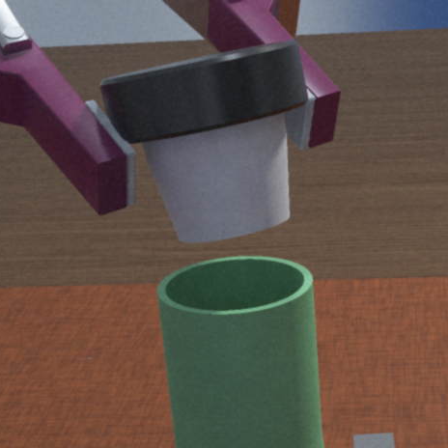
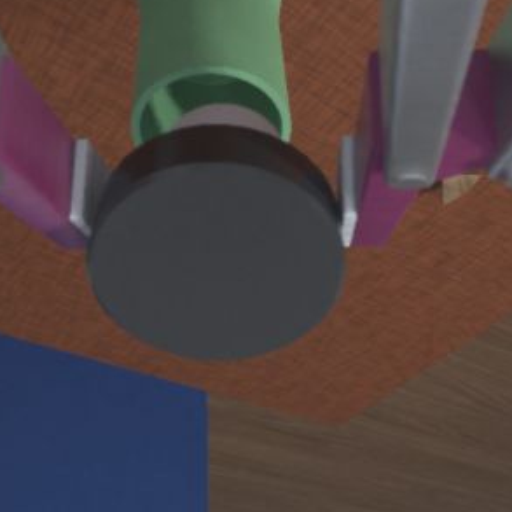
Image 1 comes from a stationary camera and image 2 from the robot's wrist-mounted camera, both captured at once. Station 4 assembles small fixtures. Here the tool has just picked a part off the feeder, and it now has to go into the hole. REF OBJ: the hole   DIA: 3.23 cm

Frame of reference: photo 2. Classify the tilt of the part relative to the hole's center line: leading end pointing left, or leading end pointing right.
Right
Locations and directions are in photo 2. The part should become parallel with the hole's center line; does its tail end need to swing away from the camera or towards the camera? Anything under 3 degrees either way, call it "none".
Away
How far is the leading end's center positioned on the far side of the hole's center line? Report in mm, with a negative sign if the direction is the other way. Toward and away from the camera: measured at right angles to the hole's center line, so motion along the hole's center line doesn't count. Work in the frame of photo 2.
-3.2
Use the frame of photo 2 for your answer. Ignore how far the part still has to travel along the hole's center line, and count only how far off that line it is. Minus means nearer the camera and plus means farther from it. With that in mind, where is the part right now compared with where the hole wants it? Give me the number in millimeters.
-3.2 mm
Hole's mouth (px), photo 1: (234, 283)
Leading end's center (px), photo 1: (234, 227)
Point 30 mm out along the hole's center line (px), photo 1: (223, 157)
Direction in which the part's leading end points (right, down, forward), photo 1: [0.20, 0.94, 0.27]
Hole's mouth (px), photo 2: (211, 131)
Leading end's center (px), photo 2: (224, 157)
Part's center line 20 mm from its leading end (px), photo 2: (220, 212)
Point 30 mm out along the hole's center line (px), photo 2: (213, 230)
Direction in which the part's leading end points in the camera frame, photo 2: [-0.04, -0.60, 0.80]
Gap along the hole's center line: 12.2 mm
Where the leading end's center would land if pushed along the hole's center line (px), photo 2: (222, 120)
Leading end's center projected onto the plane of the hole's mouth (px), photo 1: (238, 277)
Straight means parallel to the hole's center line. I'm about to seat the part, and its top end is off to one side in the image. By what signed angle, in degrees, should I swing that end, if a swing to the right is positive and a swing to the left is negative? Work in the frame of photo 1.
7°
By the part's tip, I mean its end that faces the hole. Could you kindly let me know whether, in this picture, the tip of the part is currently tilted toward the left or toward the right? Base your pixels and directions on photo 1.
The tip is tilted toward the right.
